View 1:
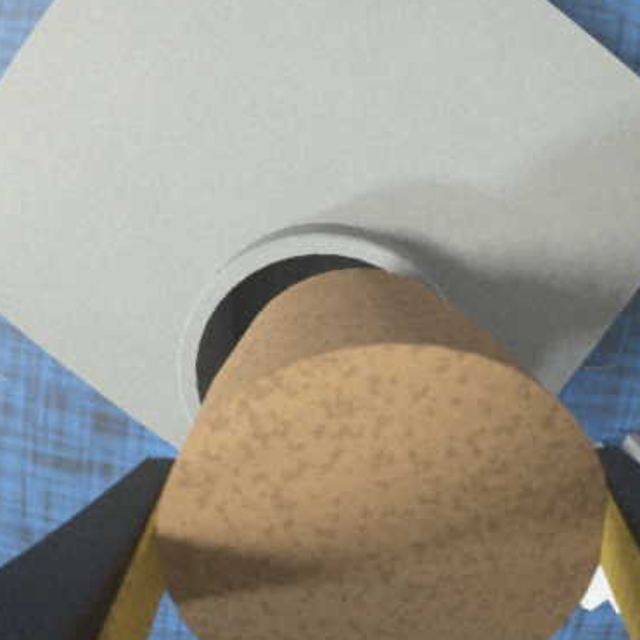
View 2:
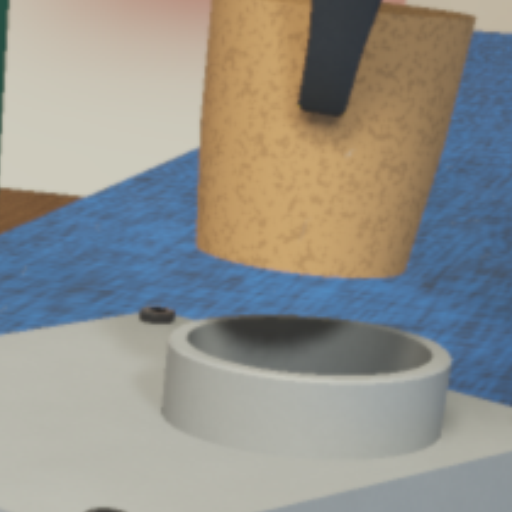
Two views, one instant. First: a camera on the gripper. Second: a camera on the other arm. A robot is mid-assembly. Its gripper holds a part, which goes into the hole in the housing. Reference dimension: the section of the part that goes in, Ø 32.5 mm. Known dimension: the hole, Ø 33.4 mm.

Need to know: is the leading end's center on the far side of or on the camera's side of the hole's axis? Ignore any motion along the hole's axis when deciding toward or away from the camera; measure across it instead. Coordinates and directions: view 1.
Camera's side
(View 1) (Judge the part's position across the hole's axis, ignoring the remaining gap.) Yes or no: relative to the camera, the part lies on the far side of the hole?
No
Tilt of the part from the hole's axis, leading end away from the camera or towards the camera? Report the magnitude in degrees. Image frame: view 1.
3° towards
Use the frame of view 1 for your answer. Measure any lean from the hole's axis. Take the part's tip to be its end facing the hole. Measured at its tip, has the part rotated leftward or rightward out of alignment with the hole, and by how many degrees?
Leftward, 2°
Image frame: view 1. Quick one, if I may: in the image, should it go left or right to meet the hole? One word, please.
left
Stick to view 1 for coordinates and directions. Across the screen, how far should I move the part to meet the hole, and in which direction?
4 mm to the left
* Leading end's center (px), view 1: (357, 388)
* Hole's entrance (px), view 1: (322, 379)
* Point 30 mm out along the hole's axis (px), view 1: (316, 483)
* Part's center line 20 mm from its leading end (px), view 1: (372, 471)
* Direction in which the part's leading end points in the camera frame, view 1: [-0.10, -0.11, 0.99]
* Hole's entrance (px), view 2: (308, 345)
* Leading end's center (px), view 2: (299, 256)
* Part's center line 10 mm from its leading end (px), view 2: (312, 183)
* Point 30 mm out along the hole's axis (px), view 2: (334, 122)
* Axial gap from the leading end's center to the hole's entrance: 11 mm
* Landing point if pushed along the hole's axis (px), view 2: (290, 336)
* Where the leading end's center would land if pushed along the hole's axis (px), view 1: (355, 359)
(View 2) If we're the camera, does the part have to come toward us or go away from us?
toward us
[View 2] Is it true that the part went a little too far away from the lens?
Yes
